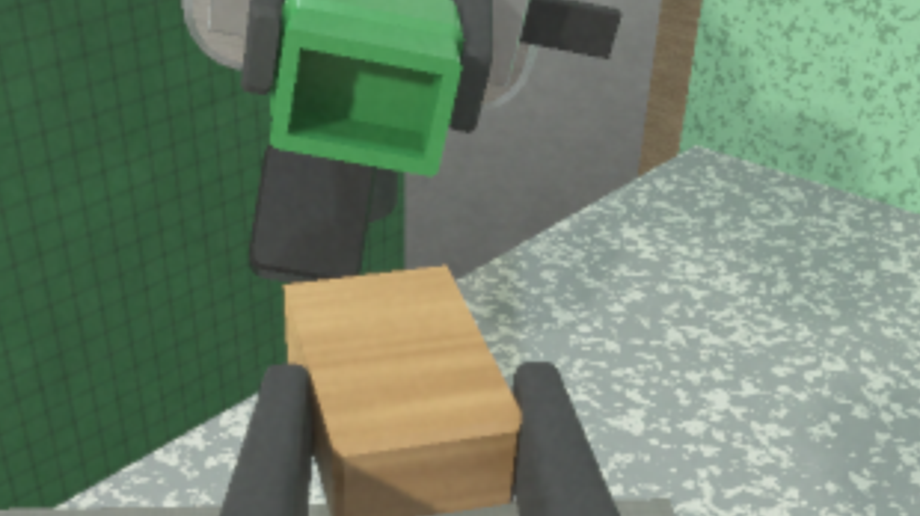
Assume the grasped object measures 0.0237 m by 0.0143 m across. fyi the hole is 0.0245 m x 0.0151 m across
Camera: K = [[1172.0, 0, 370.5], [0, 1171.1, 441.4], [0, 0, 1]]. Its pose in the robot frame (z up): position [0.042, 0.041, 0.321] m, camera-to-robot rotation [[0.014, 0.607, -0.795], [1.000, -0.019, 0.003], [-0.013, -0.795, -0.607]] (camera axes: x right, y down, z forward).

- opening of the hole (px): (363, 105)
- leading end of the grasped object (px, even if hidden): (364, 312)
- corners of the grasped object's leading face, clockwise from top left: (290, 286), (436, 269), (433, 337), (294, 355)
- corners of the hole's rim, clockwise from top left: (299, 47), (443, 74), (424, 159), (286, 134)
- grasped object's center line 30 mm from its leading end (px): (414, 441)
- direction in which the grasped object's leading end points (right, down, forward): [-0.22, -0.63, 0.74]
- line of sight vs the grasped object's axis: 36°
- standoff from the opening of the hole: 45.0 mm
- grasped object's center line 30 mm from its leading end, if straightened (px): (362, 420)
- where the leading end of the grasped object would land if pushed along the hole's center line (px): (367, 199)
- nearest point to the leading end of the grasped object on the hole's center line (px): (360, 203)

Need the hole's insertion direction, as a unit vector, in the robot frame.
[-1.00, 0.02, -0.07]

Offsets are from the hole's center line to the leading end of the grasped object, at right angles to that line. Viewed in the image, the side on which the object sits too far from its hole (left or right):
Right

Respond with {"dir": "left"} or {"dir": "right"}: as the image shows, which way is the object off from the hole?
{"dir": "right"}

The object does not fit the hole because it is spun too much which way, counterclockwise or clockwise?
counterclockwise

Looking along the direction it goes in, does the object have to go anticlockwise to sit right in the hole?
No

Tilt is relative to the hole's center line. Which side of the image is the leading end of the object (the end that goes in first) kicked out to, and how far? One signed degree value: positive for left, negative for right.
13°

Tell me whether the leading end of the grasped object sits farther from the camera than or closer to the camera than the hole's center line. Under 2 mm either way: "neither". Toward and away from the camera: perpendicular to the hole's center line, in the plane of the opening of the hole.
farther

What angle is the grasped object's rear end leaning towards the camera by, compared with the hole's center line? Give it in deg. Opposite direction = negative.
-7
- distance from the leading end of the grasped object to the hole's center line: 17.0 mm
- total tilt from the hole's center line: 15°
